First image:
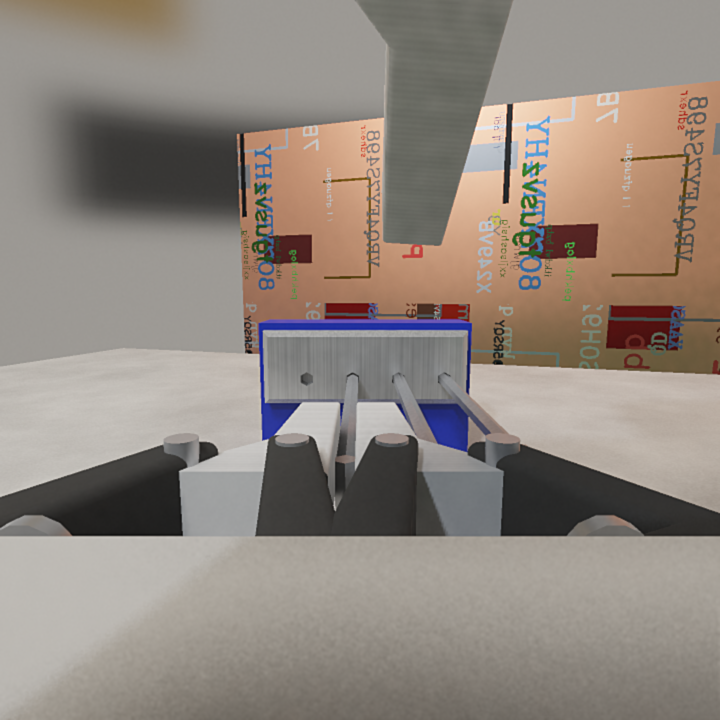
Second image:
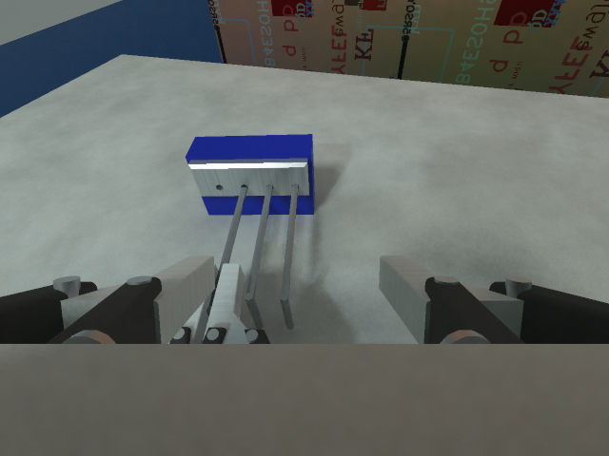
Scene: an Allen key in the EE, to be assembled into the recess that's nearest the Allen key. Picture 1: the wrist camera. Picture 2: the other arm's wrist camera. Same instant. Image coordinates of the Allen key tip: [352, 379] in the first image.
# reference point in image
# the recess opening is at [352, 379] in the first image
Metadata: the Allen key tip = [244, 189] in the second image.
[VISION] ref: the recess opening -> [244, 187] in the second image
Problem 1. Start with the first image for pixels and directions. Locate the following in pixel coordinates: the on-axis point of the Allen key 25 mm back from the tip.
[351, 396]
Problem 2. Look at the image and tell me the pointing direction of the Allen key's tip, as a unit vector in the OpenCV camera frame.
[0.00, -0.15, 0.99]
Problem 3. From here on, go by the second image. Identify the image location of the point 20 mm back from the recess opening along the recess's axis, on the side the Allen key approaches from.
[238, 210]
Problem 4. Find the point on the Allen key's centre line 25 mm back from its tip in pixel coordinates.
[236, 218]
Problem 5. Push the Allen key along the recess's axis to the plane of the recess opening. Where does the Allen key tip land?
[244, 187]
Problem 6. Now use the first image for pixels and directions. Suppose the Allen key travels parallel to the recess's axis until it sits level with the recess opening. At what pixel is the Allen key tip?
[352, 378]
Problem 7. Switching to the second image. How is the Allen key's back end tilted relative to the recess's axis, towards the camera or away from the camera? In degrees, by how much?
0 degrees
